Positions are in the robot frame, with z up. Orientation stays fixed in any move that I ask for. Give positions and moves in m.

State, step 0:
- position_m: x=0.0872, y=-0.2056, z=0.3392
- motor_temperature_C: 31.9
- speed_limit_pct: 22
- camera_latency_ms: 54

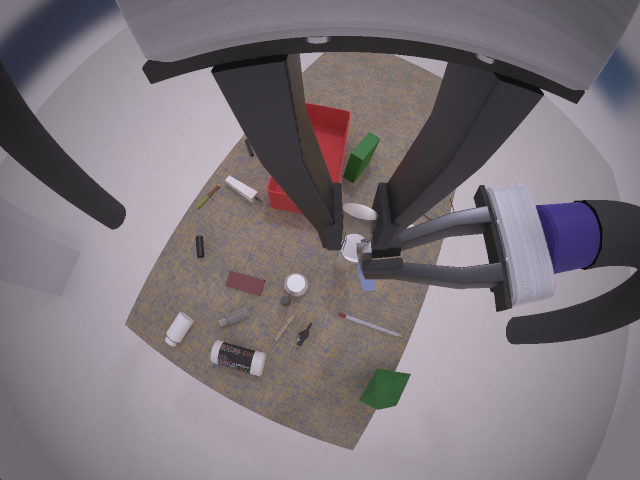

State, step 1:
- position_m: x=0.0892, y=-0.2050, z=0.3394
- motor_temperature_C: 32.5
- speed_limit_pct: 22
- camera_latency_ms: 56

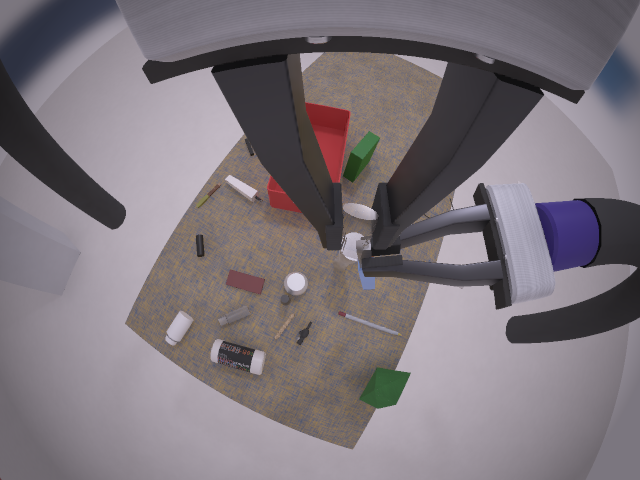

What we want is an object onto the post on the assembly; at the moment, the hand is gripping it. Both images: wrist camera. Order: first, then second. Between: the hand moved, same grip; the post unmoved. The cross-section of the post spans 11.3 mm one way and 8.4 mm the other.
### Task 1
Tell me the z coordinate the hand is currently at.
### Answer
0.3394
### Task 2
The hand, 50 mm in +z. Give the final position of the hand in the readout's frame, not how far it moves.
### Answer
x=0.0892, y=-0.2050, z=0.3894
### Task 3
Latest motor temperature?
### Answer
32.5 C
